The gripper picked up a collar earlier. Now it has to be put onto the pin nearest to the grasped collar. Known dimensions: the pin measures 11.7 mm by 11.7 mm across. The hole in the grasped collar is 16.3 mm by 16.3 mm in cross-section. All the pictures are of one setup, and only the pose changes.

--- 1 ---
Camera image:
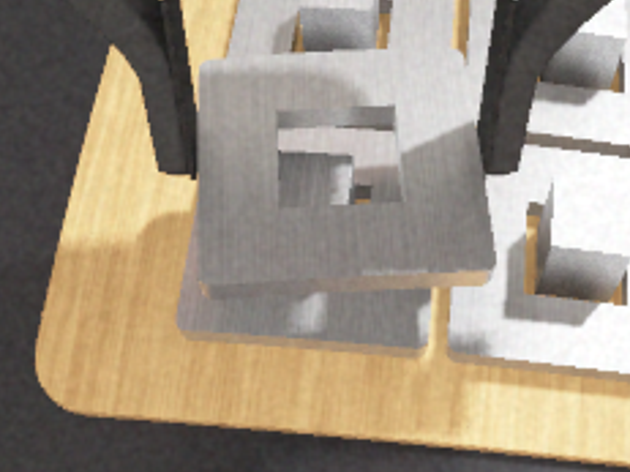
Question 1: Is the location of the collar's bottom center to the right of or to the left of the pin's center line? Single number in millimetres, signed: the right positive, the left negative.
4.5

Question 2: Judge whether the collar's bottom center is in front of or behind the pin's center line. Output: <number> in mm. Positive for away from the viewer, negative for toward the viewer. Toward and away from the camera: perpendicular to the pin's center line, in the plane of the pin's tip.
-1.2
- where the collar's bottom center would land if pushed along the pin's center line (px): [340, 190]

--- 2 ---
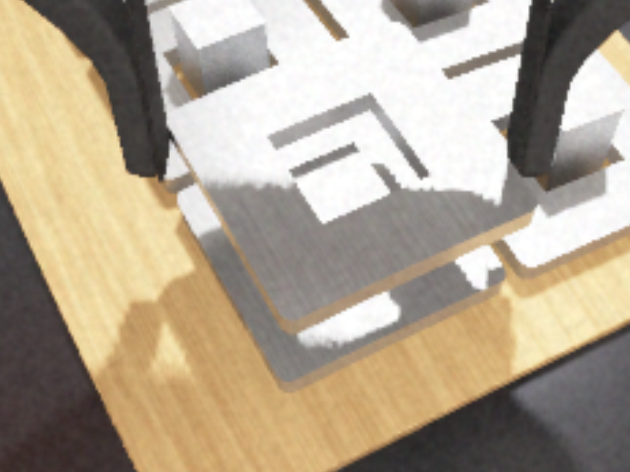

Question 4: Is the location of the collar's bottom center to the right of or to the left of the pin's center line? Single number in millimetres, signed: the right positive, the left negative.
1.4

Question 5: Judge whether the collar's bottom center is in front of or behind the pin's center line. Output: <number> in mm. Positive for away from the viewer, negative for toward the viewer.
0.3
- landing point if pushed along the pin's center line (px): [347, 183]

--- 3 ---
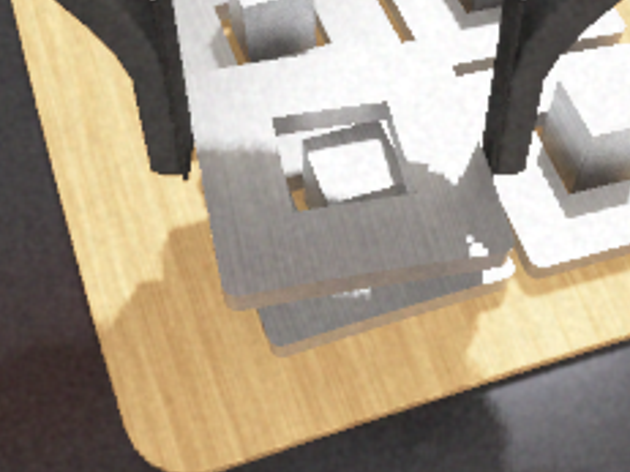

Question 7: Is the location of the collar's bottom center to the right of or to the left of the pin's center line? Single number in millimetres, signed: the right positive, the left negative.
-1.8

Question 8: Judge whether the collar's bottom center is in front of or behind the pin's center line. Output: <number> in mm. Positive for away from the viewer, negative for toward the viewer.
-3.1
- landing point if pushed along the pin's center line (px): [341, 177]

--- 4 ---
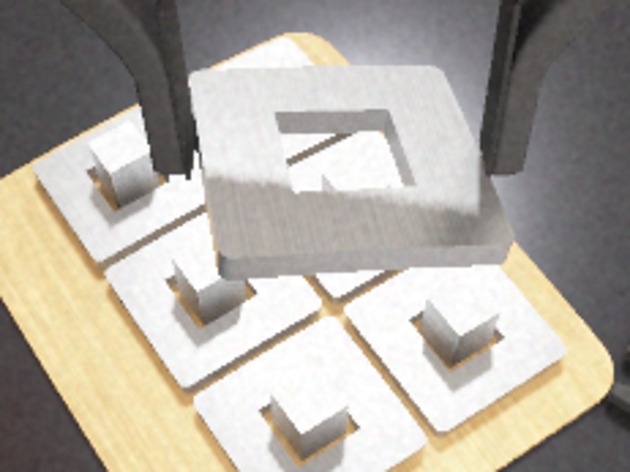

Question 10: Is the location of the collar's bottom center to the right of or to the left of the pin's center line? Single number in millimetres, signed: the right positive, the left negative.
4.0

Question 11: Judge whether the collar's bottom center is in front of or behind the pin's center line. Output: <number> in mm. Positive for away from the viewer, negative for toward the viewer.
1.4
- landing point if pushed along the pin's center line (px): [328, 391]

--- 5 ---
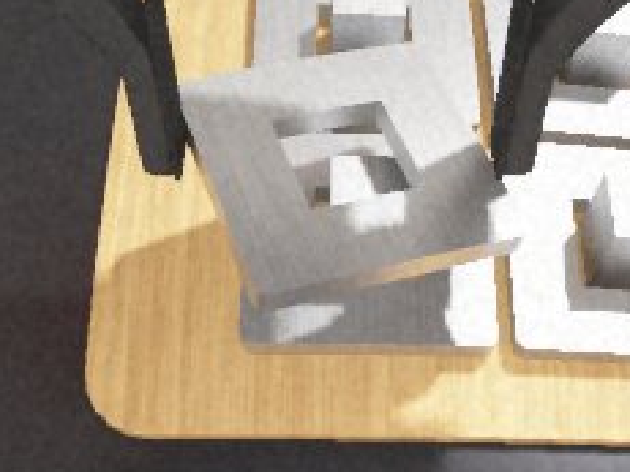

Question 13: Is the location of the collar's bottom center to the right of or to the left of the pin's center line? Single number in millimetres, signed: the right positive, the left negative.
-4.3

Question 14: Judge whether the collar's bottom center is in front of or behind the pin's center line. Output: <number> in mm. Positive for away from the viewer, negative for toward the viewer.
-0.4
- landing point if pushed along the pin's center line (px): [342, 188]

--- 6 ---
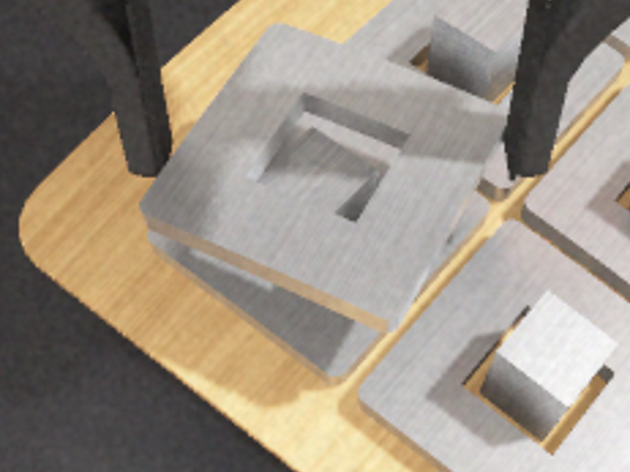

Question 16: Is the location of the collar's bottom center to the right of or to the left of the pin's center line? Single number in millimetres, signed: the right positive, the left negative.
1.6

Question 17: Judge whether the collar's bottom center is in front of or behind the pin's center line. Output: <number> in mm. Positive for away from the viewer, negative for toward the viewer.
-0.5
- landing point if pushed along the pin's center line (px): [329, 176]

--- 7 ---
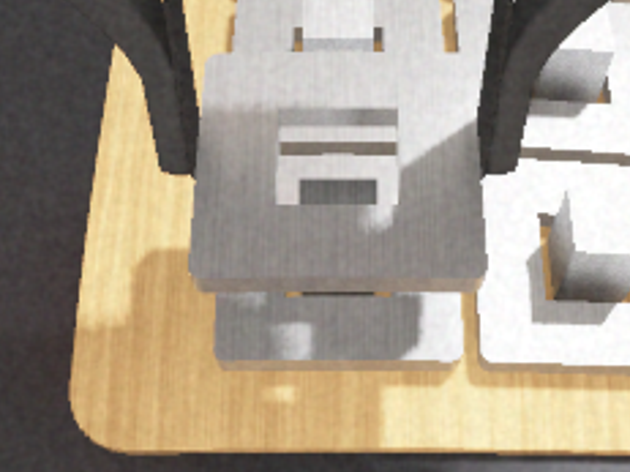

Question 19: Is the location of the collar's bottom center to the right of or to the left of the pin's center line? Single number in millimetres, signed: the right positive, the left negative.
0.0

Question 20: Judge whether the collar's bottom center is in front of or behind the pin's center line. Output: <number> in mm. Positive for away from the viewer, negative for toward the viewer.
0.0
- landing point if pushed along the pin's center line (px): [338, 210]
